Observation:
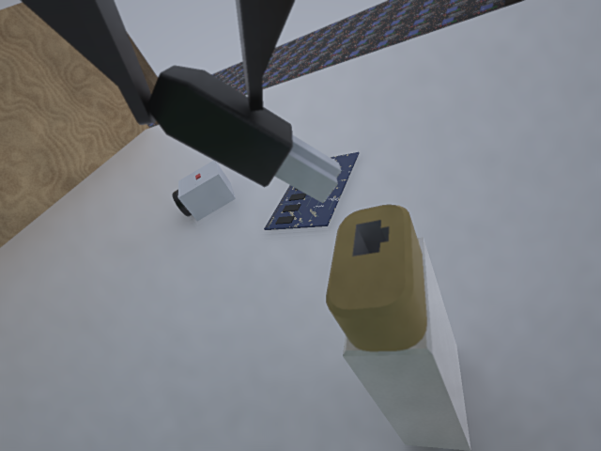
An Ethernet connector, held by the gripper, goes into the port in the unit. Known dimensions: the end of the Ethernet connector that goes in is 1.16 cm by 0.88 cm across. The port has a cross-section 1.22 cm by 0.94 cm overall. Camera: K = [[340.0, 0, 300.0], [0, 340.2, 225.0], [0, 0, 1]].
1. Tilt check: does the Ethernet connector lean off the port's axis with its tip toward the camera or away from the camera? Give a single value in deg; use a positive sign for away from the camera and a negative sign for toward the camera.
-7
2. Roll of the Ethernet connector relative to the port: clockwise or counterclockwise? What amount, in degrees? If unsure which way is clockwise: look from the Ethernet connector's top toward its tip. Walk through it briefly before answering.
Across its tip, its midline runs from (319, 196) to (338, 170)
Matched to the port, that would run from (319, 193) to (338, 173)
So it's rolled about 18° counterclockwise
=> Counterclockwise, 18°
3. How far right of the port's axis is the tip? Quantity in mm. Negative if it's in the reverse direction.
-3.3
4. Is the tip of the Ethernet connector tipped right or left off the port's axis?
Right
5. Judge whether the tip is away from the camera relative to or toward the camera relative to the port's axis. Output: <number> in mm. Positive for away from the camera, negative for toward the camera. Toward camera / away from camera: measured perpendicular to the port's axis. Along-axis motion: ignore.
9.5
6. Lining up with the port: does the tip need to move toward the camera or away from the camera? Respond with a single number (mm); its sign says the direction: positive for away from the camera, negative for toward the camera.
-9.5
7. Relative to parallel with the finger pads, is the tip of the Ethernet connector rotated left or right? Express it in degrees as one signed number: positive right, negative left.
52
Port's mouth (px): (367, 237)
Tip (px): (328, 183)
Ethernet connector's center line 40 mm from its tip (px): (186, 100)
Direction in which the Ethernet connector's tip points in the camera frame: [0.84, 0.43, 0.32]
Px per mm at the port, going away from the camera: 2.5
